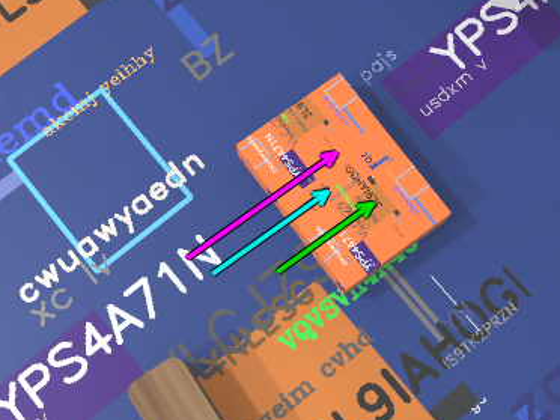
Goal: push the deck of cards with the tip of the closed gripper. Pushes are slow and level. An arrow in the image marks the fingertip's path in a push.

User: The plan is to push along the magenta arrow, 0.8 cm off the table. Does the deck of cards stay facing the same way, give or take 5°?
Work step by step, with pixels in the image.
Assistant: The push goes from (188, 257) to (335, 153).
In the image, it goes mostly right.
The center of mass is at (341, 183).
The push's line passes above the center of mass.
Pushing right, above the center of mass, turns it clockwise.
Answer: No
